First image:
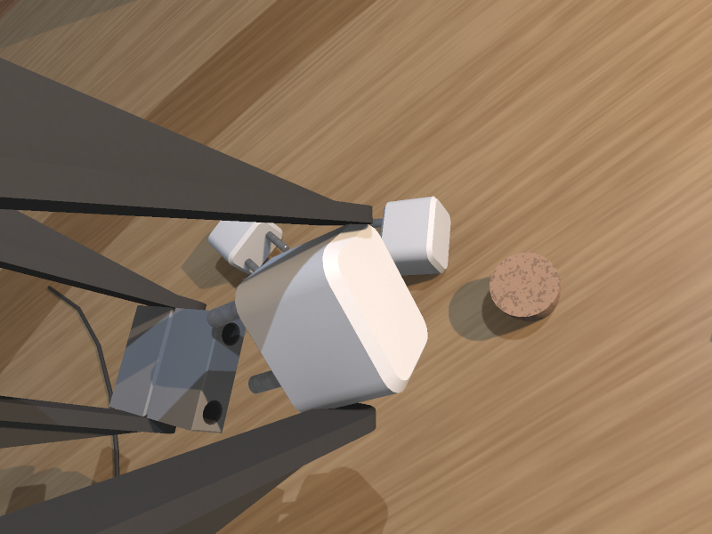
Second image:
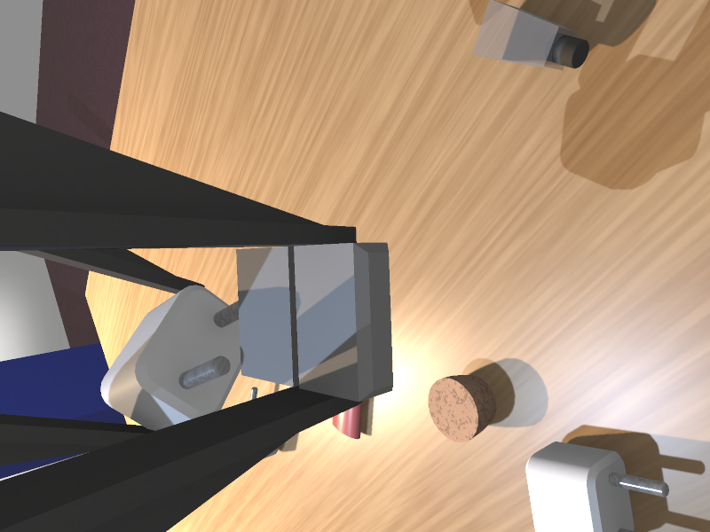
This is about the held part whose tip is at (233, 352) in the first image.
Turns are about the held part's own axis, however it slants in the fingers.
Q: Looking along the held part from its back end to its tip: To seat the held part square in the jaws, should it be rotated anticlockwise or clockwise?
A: clockwise
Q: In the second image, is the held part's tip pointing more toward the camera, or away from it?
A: toward
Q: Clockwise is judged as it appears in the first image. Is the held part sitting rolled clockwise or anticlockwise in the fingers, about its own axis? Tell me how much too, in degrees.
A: 23 degrees anticlockwise
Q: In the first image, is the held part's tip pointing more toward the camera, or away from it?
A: away
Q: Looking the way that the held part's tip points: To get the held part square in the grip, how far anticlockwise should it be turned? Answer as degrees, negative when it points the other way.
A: -23
